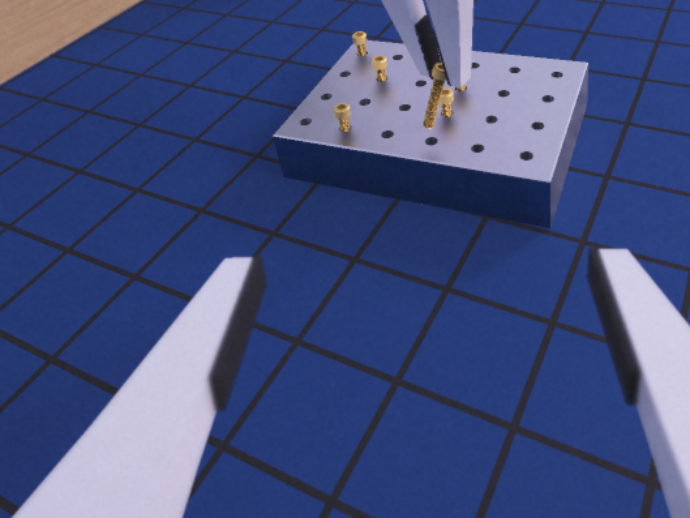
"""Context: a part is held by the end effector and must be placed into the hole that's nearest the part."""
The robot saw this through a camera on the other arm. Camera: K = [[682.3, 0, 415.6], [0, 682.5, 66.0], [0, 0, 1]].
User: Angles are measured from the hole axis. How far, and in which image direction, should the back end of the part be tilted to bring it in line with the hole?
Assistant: 17° to the left

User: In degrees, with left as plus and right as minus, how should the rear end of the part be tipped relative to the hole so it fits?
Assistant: +17°
